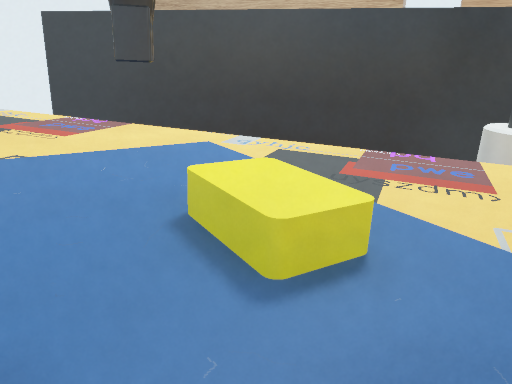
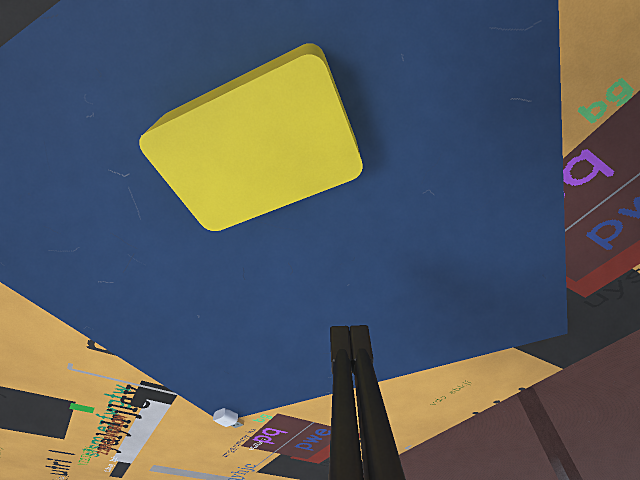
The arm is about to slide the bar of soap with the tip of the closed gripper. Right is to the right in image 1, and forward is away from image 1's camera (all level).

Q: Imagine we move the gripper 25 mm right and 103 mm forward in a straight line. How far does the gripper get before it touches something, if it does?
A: All the way
